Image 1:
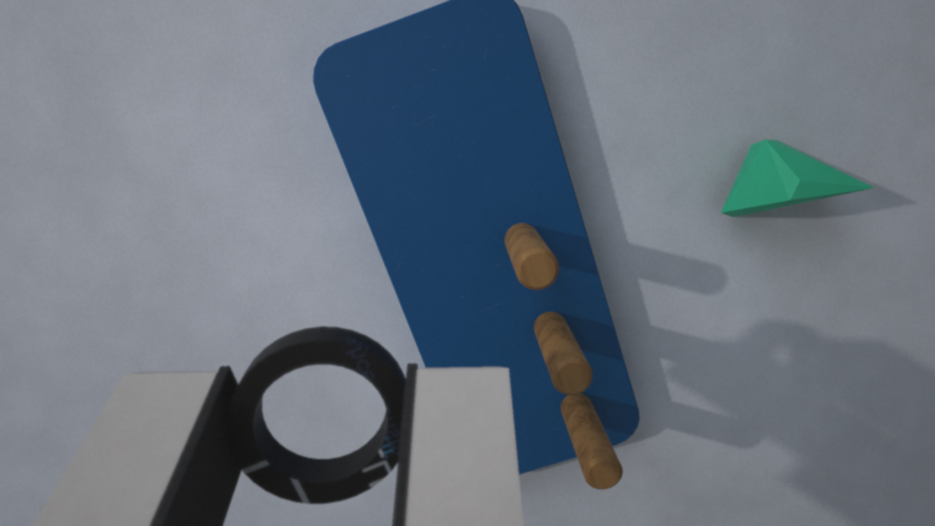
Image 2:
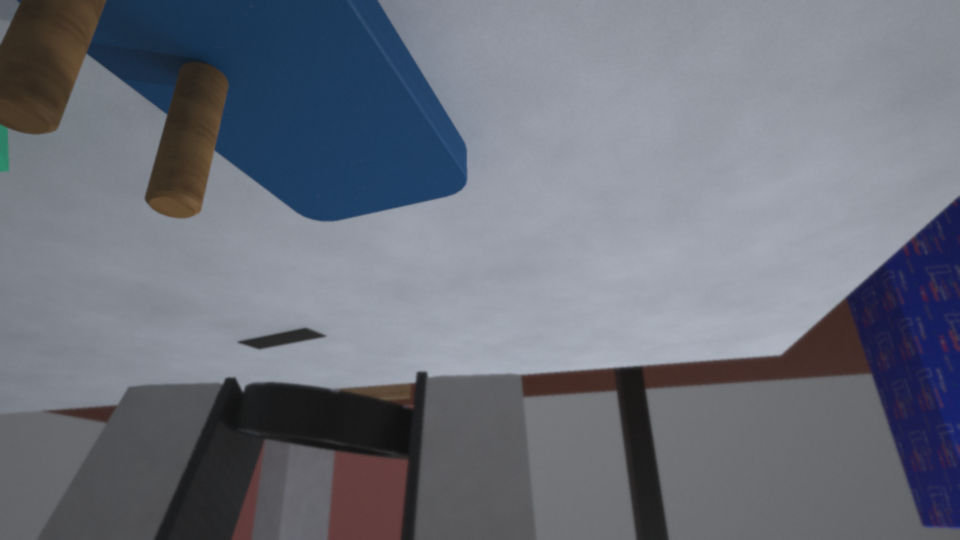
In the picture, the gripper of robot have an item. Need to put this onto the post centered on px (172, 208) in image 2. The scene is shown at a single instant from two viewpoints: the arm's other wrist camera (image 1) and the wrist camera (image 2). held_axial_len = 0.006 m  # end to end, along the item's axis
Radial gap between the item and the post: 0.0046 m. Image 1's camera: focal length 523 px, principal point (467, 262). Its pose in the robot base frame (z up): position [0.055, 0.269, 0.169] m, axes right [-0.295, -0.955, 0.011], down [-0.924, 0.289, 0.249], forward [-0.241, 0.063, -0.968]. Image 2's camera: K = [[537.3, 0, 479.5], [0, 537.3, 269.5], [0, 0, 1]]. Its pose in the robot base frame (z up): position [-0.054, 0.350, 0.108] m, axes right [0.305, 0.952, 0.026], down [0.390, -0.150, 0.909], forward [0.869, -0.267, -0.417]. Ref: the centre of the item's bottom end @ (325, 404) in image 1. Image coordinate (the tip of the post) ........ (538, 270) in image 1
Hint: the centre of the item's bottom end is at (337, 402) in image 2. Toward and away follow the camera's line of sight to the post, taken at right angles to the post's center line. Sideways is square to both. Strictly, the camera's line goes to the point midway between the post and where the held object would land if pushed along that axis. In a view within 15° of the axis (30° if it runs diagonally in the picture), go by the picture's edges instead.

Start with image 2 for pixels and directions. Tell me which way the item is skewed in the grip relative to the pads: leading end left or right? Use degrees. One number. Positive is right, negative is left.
9
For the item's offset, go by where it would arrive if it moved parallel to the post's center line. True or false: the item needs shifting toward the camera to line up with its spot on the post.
False
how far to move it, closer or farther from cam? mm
farther, 27.3 mm
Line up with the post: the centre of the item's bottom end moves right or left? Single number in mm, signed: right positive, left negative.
-31.8
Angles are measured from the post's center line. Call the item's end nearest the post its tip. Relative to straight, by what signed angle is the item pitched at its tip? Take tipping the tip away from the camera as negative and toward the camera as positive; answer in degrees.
+5°
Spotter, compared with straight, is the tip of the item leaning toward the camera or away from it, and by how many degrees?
Toward the camera, 5°
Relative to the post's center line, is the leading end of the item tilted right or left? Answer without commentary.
Right
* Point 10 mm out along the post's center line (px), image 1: (544, 282)
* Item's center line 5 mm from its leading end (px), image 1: (322, 420)
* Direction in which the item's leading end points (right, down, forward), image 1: [-0.17, -0.22, 0.96]
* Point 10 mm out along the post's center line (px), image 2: (161, 251)
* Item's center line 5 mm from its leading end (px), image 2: (329, 435)
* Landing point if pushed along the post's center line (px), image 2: (356, 171)
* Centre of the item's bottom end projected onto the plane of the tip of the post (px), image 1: (370, 314)
